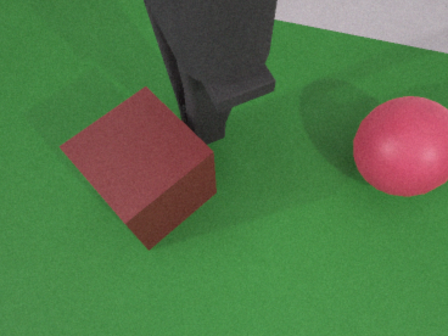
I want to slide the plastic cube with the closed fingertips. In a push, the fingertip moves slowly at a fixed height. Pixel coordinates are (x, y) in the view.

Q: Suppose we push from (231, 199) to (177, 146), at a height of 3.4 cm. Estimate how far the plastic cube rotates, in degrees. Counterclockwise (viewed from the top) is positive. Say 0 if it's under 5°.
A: 38
